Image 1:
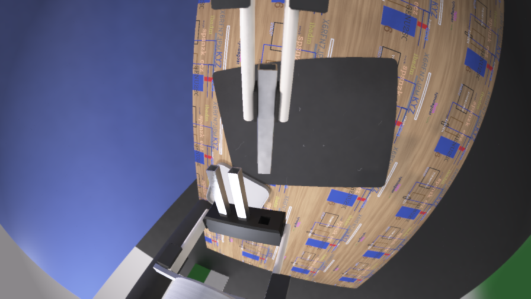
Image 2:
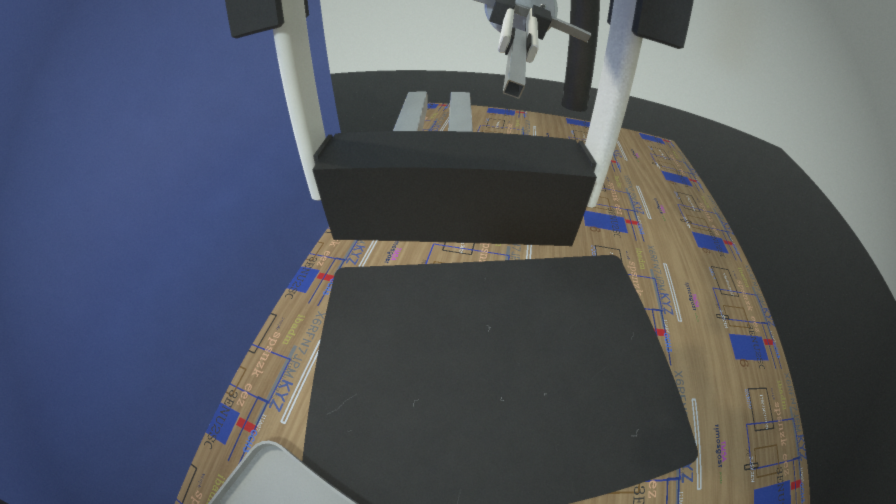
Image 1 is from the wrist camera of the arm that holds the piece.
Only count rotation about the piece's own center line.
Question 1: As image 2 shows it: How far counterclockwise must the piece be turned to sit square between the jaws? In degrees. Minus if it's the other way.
0.0
